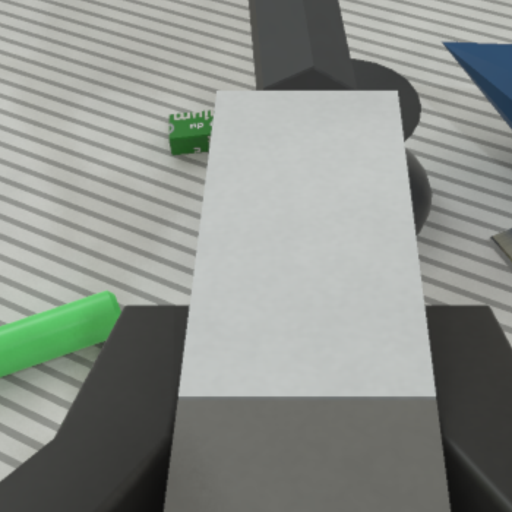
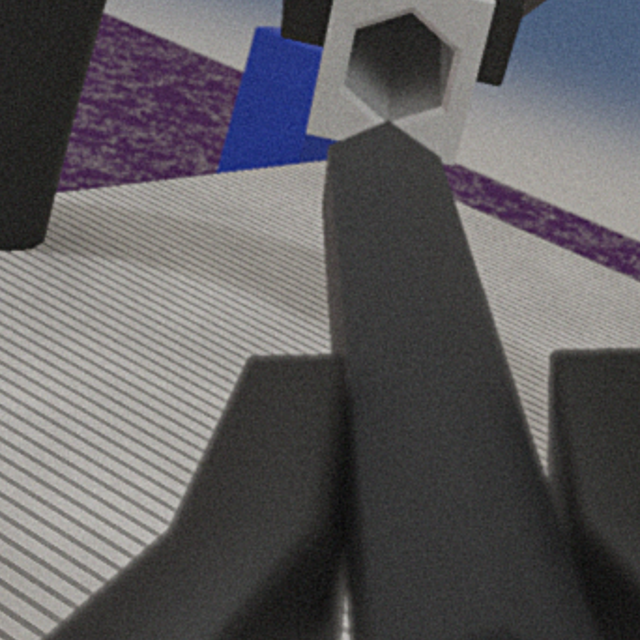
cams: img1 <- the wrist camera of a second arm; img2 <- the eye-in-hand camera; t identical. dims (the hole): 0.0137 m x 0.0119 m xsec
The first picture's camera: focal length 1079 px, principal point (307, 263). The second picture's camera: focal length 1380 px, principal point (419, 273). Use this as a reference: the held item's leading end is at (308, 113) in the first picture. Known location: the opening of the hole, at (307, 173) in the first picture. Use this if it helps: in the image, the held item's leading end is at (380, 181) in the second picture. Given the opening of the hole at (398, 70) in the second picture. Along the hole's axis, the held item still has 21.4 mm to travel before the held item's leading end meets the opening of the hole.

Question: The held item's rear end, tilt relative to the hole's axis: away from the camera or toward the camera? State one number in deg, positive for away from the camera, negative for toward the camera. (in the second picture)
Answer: -3
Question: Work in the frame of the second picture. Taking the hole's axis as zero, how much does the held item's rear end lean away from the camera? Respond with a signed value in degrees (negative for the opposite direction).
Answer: -3
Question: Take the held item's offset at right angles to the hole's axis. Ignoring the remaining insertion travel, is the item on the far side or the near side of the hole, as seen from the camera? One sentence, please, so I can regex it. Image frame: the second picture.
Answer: It is on the far side.
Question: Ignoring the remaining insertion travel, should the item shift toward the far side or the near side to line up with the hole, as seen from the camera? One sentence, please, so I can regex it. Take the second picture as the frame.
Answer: It should shift toward the near side.
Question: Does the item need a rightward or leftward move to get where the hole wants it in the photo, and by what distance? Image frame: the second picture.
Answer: Rightward, 1.0 mm
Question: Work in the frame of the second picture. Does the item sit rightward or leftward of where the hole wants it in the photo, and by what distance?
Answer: Leftward, 1.0 mm
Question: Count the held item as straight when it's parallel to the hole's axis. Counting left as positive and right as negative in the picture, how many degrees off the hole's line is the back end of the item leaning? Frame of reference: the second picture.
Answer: -5°
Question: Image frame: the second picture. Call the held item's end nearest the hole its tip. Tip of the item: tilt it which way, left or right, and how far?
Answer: 5° to the right
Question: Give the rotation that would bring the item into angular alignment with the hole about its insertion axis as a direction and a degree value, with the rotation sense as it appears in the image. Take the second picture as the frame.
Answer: clockwise 5 deg
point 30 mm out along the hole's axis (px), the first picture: (307, 38)
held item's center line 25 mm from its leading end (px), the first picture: (293, 11)
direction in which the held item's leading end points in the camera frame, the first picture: [0.08, 0.68, -0.73]
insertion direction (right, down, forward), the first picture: [0.00, 0.64, -0.77]
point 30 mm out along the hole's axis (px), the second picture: (392, 158)
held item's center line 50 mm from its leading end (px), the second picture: (423, 409)
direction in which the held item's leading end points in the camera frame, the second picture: [-0.09, -0.38, 0.92]
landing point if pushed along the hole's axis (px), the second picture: (386, 116)
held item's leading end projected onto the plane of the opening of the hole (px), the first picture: (308, 216)
